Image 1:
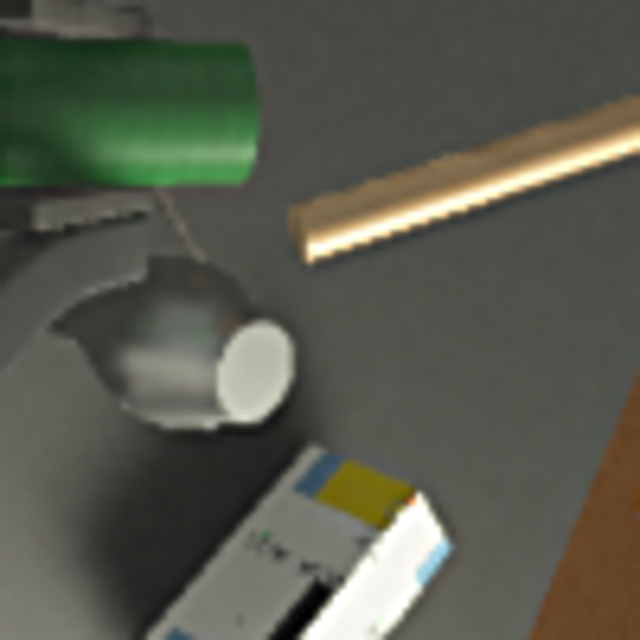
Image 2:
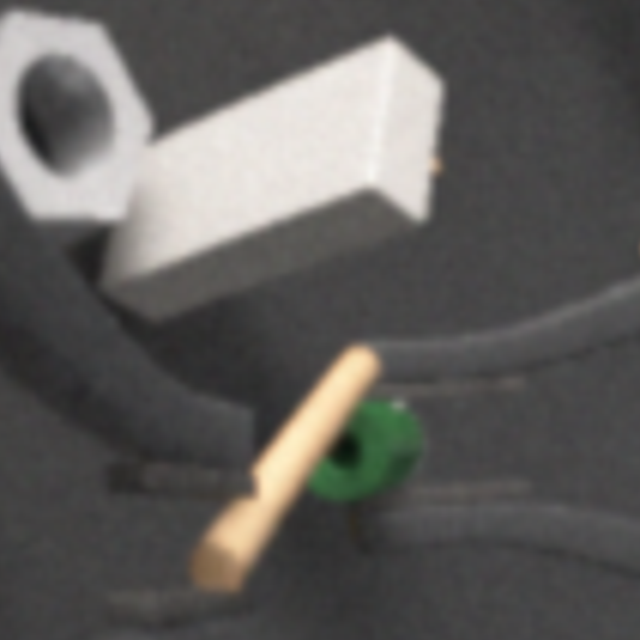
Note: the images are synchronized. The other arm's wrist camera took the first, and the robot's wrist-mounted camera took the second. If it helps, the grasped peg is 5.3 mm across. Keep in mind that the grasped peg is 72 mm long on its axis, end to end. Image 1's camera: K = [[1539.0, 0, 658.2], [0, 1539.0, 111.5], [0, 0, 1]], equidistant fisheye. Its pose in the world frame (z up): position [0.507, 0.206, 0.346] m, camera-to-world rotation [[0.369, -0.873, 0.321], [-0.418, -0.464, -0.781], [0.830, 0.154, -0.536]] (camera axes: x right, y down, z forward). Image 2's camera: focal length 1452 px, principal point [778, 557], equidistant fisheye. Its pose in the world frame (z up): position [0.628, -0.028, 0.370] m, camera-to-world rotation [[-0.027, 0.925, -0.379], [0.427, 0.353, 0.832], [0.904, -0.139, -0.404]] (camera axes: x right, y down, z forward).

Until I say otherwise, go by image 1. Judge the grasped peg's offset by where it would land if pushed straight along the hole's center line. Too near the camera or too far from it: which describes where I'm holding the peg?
Too near the camera.

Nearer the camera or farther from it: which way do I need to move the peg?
Farther from it.

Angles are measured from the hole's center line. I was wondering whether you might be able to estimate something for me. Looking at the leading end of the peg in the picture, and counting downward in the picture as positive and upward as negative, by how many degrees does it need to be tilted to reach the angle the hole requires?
-16°

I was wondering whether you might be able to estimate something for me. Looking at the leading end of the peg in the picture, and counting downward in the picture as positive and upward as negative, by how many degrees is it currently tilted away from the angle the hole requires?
+16°
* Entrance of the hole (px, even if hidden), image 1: [238, 112]
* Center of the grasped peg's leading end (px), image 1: [297, 234]
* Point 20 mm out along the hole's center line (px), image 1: [424, 112]
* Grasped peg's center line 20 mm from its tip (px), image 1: [478, 174]
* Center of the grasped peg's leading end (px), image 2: [359, 367]
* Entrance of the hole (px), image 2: [342, 452]
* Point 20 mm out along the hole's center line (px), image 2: [304, 459]
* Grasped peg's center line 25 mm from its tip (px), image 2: [320, 420]
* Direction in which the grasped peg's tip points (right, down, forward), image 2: [-0.08, -0.38, 0.92]
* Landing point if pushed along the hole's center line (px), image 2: [367, 368]
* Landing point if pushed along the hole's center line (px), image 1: [252, 235]

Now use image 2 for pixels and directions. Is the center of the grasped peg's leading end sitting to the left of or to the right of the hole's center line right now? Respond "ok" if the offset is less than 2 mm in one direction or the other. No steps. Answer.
Right

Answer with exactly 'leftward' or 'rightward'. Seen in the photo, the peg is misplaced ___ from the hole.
rightward
